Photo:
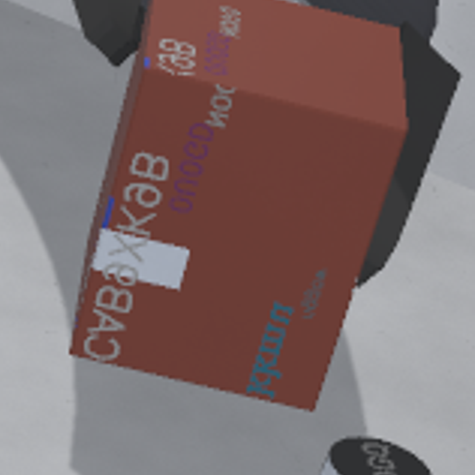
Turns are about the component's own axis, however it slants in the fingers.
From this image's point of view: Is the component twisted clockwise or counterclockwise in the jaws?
Counterclockwise
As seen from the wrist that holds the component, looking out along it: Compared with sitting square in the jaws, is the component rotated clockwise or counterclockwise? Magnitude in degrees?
Clockwise, 31 deg
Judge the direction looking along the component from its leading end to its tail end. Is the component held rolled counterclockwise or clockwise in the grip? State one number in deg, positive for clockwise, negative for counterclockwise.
-31
